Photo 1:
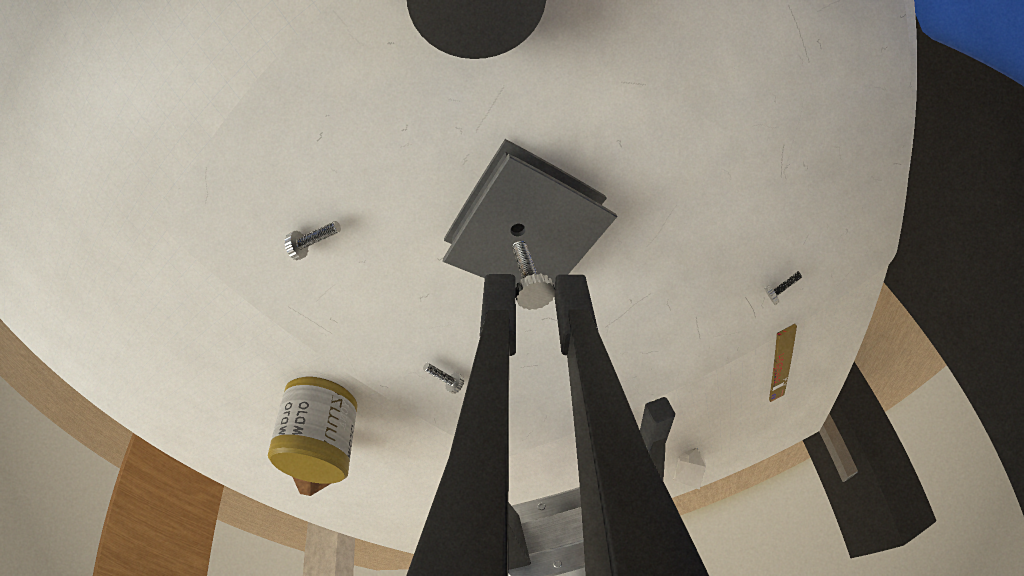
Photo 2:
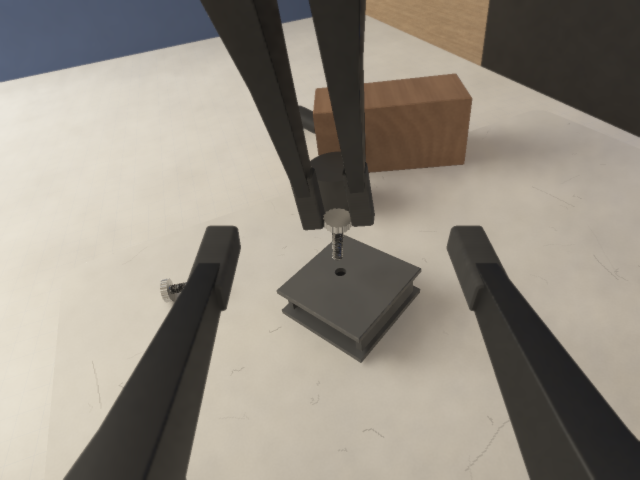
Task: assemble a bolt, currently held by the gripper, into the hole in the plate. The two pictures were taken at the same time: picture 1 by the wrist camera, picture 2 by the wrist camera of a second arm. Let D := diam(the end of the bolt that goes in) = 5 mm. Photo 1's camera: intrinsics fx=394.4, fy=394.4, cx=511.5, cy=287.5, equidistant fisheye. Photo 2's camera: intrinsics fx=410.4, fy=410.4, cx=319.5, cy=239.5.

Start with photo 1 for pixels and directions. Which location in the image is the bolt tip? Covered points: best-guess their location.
[519, 246]
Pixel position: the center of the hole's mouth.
[518, 230]
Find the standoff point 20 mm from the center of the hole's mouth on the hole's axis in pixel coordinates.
[524, 264]
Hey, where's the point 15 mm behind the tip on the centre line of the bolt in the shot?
[529, 276]
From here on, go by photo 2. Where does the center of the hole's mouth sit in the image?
[340, 271]
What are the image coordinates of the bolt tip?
[337, 256]
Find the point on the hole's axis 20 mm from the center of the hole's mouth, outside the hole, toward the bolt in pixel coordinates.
[336, 239]
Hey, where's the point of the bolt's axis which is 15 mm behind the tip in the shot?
[337, 232]
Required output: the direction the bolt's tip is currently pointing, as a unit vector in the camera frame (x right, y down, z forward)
[0.02, 0.70, 0.71]
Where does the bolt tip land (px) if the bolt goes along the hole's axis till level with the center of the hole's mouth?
[339, 271]
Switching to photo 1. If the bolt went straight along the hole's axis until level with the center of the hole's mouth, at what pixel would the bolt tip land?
[516, 230]
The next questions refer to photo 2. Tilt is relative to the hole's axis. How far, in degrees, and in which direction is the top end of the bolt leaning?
5° to the right
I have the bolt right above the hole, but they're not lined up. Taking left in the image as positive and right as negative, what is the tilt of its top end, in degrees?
-5°
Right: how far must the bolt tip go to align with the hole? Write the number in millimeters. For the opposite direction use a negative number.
0.6
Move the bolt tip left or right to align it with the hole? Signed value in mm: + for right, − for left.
0.6
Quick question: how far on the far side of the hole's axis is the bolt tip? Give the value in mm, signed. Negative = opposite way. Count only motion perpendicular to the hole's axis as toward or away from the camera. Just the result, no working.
0.2
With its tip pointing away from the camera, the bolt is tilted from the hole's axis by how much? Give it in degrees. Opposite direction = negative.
5
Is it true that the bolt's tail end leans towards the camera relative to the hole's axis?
yes
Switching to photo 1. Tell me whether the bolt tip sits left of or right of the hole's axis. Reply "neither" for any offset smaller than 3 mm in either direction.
neither
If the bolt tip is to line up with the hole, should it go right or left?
right
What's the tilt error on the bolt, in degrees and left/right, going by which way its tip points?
5° left
